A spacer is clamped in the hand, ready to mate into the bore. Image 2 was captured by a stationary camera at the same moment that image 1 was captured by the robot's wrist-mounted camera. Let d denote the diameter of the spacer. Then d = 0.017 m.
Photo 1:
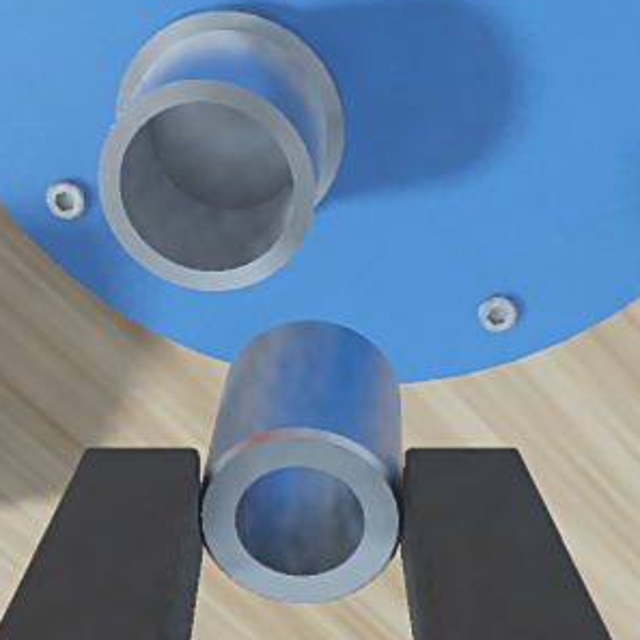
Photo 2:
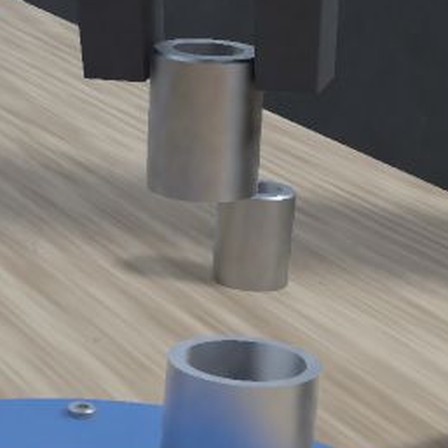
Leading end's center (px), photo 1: [311, 402]
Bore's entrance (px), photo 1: [206, 189]
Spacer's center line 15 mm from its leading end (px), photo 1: [303, 483]
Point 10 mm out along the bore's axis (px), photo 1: [192, 226]
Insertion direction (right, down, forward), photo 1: [0.08, -0.56, 0.83]
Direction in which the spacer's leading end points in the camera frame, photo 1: [0.05, -0.53, 0.85]
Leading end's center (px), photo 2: [202, 187]
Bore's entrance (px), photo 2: [245, 360]
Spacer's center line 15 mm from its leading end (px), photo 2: [206, 90]
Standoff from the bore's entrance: 22 mm
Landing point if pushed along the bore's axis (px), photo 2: [190, 323]
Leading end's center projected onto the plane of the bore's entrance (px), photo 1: [325, 304]

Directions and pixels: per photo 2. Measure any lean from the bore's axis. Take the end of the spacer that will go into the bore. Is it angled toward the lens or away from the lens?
Away from the lens

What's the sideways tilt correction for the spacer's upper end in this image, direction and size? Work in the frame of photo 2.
Right, 2.1°

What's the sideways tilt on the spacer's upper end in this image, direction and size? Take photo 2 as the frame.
Left, 2.1°

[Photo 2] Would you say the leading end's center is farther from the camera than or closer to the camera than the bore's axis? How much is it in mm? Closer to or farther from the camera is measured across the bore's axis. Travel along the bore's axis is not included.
15 mm farther

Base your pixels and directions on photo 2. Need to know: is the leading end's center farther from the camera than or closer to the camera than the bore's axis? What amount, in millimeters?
15 mm farther

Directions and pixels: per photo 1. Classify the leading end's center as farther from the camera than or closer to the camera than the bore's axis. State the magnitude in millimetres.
9 mm farther
